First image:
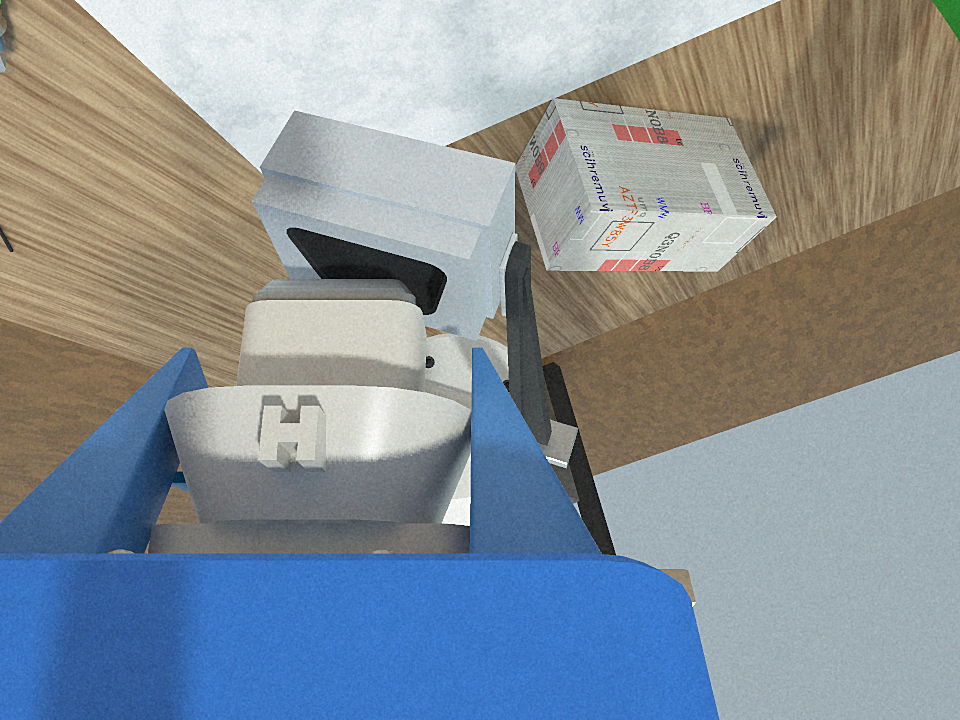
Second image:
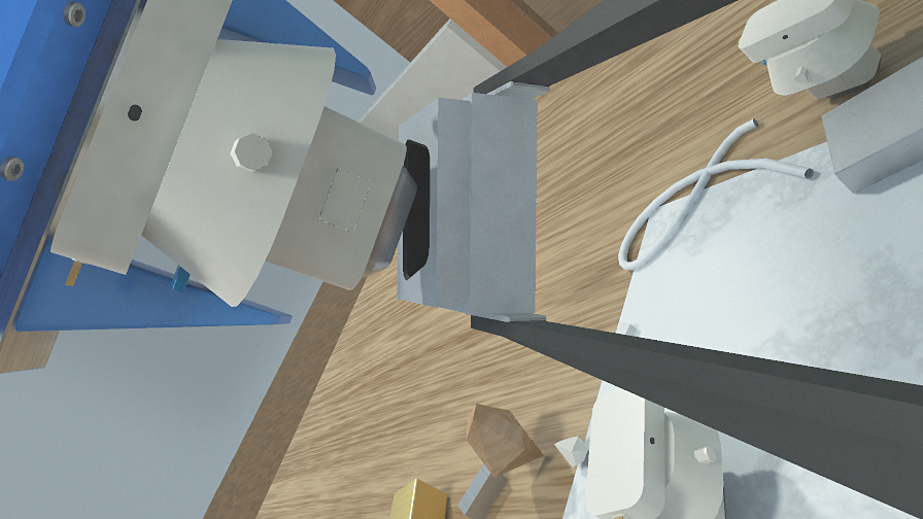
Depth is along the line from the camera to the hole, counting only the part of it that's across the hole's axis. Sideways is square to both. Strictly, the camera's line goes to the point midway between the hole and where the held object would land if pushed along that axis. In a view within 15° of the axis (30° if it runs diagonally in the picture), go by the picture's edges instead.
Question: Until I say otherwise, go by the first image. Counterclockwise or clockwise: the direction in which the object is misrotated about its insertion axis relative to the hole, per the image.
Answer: clockwise
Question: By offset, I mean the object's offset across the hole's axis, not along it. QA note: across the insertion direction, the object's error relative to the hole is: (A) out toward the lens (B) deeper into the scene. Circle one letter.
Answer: B
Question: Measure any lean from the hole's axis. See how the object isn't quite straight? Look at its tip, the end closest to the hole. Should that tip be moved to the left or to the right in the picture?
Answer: Right
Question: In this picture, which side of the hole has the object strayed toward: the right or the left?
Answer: It has strayed toward the left.
